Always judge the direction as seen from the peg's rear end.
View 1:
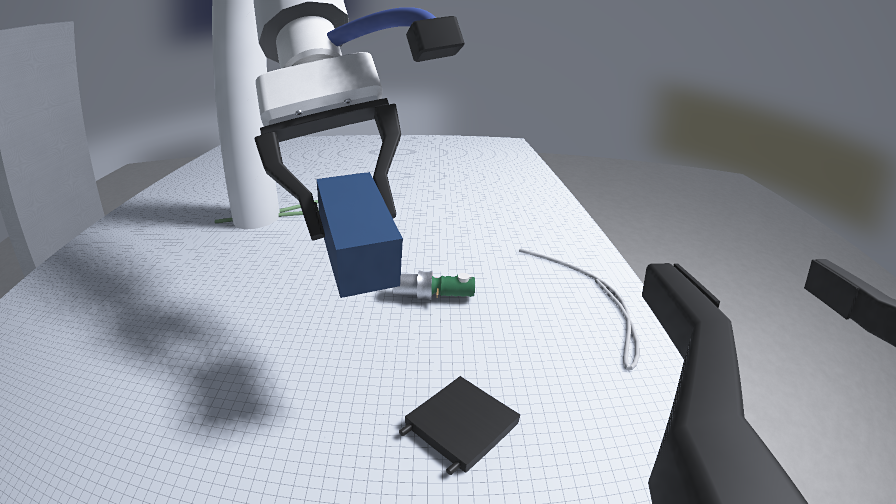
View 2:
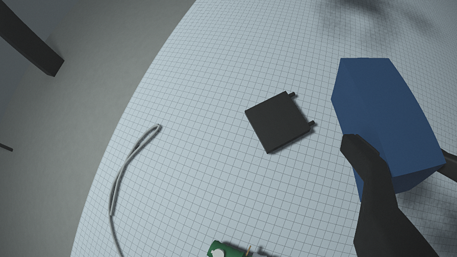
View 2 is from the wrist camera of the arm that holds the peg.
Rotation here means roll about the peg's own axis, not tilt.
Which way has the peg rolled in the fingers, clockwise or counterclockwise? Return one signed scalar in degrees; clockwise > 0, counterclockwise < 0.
-8
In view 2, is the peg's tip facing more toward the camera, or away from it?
Away
